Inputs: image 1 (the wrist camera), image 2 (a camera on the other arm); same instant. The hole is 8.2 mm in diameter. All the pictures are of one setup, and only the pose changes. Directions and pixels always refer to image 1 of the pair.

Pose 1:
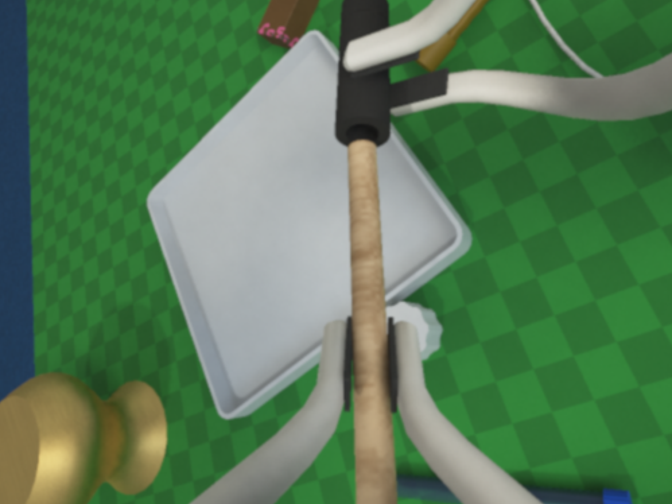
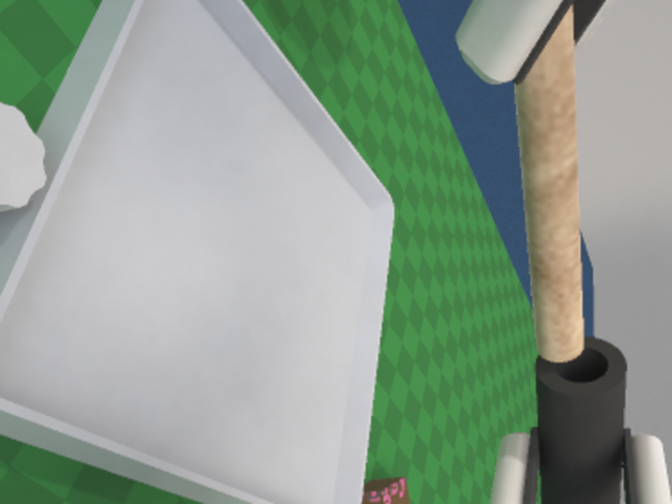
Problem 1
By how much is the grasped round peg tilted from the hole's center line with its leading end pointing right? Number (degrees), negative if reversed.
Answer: -3
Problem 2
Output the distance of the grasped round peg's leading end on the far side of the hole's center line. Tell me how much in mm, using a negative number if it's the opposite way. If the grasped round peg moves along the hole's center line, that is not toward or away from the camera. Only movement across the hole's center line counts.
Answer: 3.9
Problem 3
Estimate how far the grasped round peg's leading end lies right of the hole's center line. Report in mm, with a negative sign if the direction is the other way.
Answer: -0.1
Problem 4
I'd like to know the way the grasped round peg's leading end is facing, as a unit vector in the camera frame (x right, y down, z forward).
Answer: [-0.01, -0.86, 0.51]
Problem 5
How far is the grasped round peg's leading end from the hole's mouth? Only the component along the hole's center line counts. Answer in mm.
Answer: 1.2 mm

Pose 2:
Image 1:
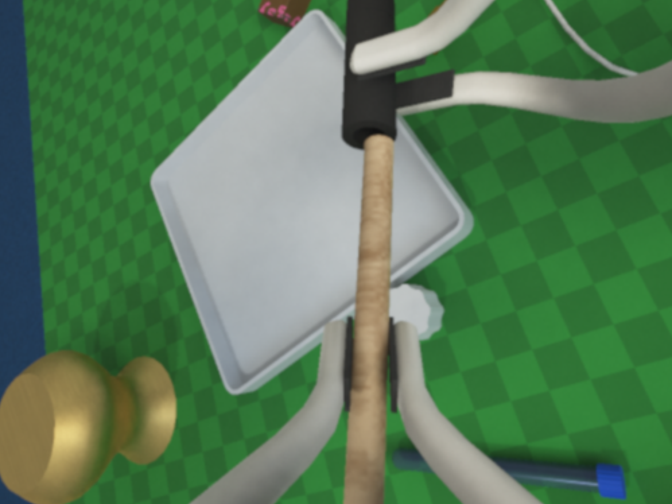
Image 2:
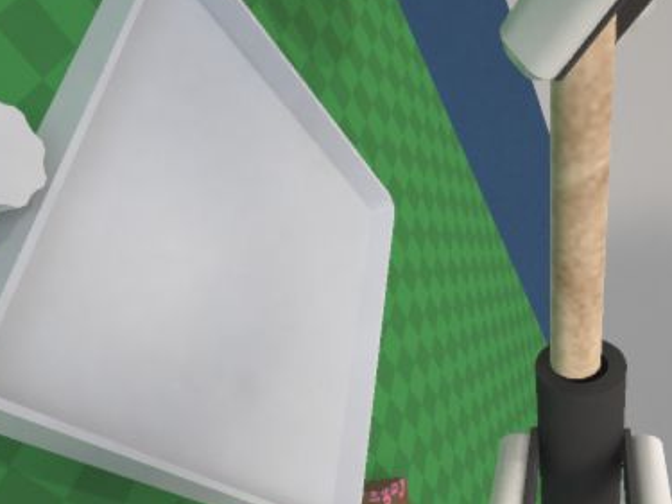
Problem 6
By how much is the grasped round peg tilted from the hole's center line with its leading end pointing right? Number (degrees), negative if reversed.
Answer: 2
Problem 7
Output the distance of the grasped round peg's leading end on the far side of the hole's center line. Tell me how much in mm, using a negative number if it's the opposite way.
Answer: -0.6
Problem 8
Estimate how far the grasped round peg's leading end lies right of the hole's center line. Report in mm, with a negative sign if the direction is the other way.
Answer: 2.5
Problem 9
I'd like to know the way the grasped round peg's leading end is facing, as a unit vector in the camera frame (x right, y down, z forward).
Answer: [0.08, -0.89, 0.45]
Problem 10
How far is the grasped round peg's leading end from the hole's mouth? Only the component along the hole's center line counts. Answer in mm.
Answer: 2.0 mm

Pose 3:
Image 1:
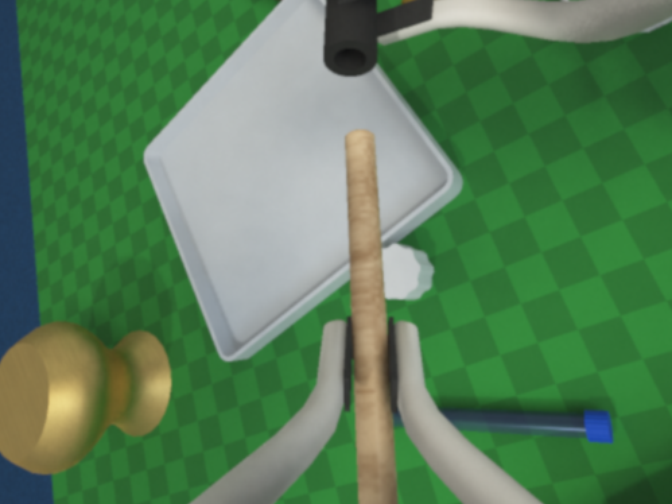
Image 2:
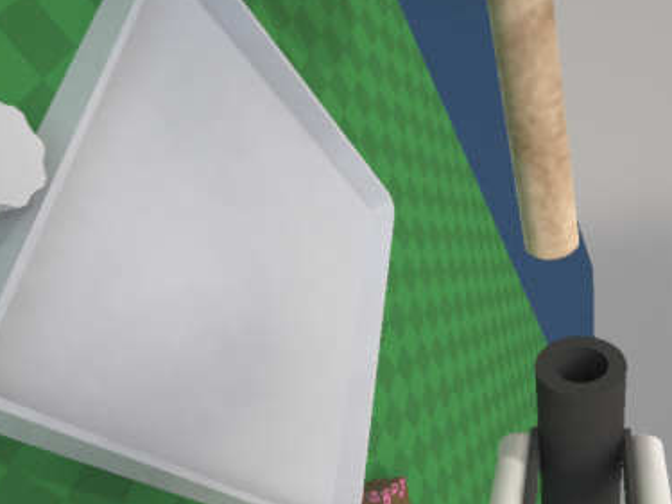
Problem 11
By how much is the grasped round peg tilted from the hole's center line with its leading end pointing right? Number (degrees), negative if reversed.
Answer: -3
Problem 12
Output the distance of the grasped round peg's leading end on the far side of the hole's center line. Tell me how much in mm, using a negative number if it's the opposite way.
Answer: 2.9
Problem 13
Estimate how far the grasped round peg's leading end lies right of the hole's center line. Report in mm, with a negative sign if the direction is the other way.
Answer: 2.6
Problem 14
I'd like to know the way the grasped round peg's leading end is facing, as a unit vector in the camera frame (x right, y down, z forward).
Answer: [-0.03, -0.92, 0.38]
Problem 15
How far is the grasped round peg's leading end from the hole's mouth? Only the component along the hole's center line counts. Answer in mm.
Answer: 20.7 mm

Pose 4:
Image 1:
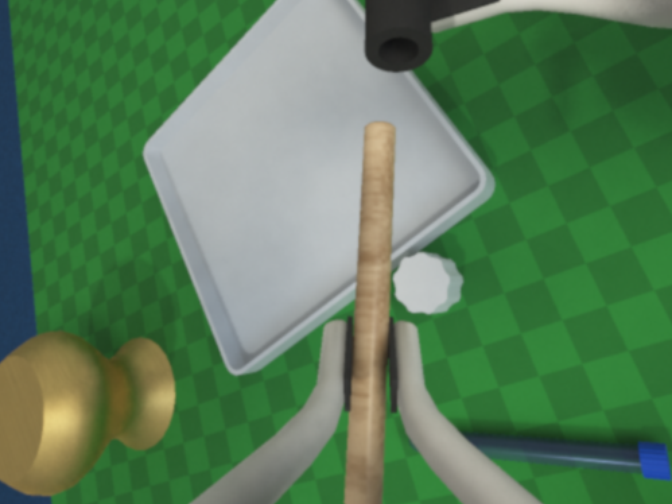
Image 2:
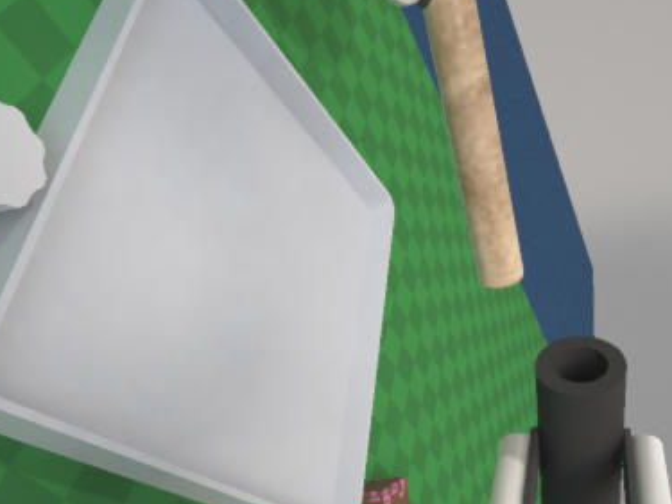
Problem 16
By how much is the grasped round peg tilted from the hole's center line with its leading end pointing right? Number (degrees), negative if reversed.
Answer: 3
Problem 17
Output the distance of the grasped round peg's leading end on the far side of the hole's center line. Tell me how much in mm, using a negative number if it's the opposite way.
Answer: 16.9
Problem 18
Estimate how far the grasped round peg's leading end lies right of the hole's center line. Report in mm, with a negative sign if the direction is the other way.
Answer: -4.2
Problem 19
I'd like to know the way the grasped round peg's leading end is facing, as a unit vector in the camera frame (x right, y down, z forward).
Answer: [0.07, -0.96, 0.25]
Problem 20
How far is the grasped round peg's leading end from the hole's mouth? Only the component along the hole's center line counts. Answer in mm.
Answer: 7.1 mm
